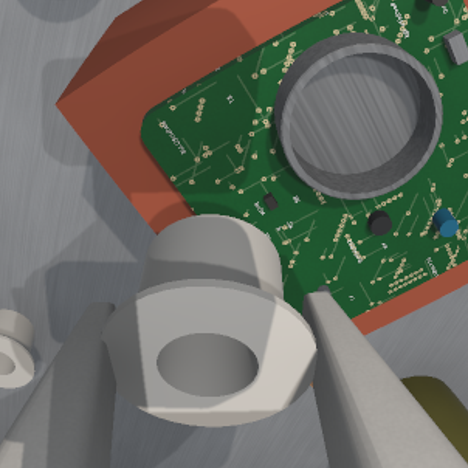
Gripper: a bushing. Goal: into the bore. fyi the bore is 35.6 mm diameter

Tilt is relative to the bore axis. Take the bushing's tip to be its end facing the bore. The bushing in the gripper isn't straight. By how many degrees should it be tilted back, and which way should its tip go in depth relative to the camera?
2°, tip away from the camera
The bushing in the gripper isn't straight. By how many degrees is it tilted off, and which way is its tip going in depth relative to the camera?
2°, tip toward the camera
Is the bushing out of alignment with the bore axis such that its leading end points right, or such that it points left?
Right
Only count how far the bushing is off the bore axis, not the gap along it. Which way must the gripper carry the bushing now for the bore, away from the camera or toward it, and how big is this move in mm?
Toward the camera, 20.5 mm.
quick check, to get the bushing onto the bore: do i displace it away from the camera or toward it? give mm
toward the camera, 20.5 mm
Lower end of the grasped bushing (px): [212, 270]
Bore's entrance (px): [365, 126]
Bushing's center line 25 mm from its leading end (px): [208, 349]
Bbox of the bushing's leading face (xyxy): [145, 214, 280, 317]
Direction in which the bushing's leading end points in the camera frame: [-0.01, -0.59, 0.80]
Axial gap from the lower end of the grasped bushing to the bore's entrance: 8.7 mm
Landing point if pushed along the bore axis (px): [211, 249]
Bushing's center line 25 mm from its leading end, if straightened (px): [217, 343]
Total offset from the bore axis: 48.7 mm
